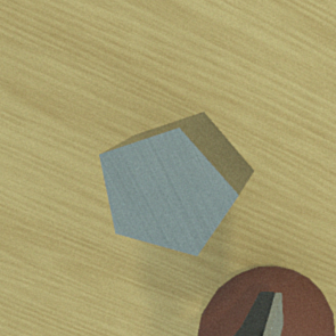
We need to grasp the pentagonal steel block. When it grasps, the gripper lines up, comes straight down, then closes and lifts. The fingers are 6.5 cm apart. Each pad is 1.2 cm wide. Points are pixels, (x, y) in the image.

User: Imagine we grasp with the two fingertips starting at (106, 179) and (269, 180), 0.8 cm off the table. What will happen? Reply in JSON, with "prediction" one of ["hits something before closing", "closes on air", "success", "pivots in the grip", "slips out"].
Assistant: {"prediction": "success"}
